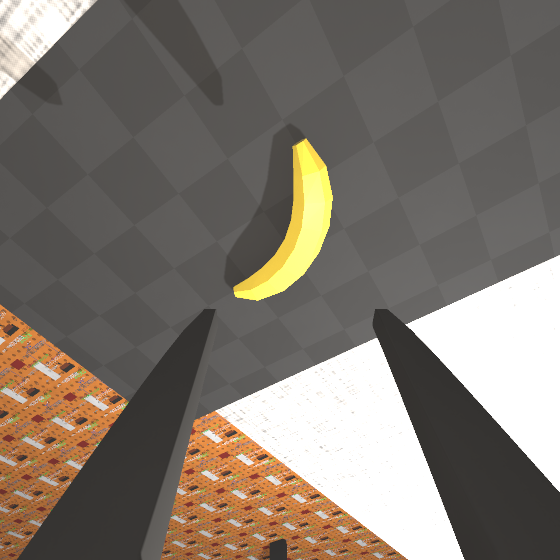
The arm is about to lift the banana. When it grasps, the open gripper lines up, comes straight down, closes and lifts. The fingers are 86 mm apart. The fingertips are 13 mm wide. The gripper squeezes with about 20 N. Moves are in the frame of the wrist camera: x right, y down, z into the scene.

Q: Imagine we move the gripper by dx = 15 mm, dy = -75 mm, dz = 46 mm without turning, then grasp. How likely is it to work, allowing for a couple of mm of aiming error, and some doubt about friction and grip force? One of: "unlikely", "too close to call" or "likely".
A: too close to call

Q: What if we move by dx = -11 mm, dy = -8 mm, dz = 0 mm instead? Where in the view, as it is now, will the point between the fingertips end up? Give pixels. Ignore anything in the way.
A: (275, 301)

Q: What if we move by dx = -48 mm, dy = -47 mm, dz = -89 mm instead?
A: (132, 181)

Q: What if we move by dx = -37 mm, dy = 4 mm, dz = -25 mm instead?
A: (220, 331)

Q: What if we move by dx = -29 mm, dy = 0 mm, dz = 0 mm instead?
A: (242, 316)
